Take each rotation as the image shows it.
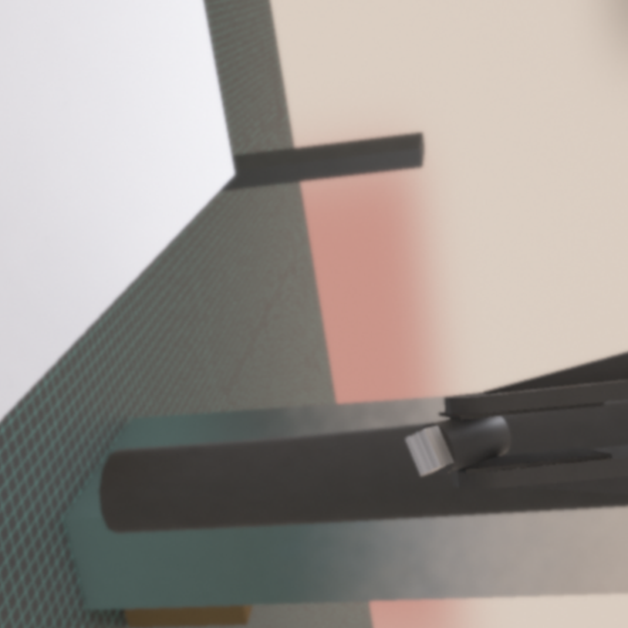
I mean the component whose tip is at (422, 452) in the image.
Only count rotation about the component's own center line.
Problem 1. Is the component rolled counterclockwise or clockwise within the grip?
Counterclockwise
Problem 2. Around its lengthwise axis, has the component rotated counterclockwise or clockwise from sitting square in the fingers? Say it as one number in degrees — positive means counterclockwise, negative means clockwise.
21
